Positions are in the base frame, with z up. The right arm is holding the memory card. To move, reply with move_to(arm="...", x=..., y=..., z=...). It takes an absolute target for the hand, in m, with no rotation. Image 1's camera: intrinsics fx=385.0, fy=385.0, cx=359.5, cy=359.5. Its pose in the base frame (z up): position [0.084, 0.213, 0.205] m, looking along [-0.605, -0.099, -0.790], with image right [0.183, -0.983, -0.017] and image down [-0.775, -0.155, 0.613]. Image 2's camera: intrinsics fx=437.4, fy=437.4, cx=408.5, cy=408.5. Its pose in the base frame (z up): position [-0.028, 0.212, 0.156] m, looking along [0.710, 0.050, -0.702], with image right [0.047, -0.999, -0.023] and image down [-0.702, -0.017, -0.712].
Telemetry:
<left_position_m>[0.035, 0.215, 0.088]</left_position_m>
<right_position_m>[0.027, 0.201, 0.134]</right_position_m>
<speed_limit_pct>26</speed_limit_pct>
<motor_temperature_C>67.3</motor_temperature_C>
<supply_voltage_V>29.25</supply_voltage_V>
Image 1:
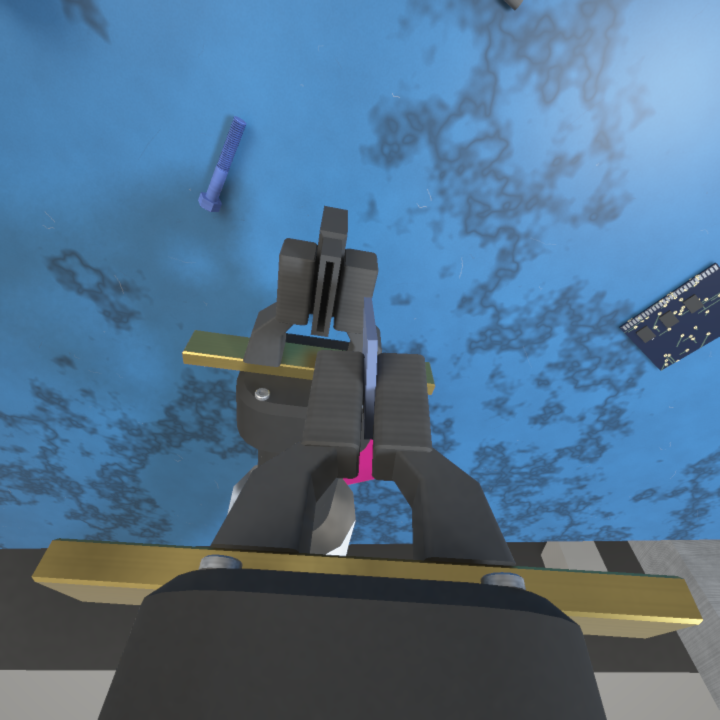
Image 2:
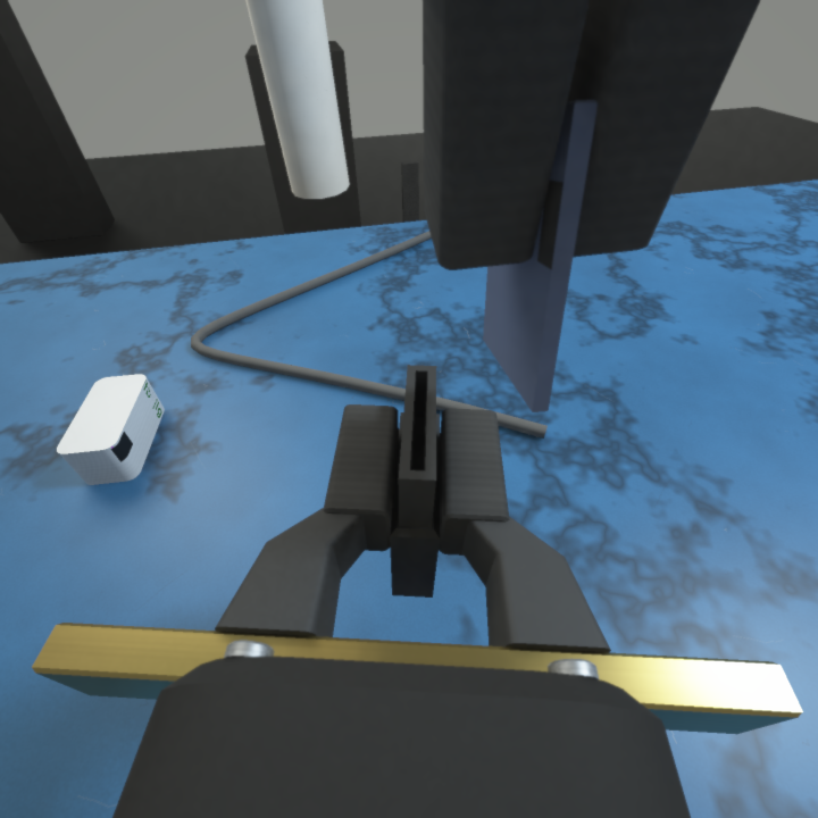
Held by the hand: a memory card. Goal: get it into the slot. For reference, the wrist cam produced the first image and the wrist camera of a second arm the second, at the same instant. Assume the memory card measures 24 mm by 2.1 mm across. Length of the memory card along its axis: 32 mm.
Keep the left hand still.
move_to(arm="left", x=0.035, y=0.215, z=0.088)
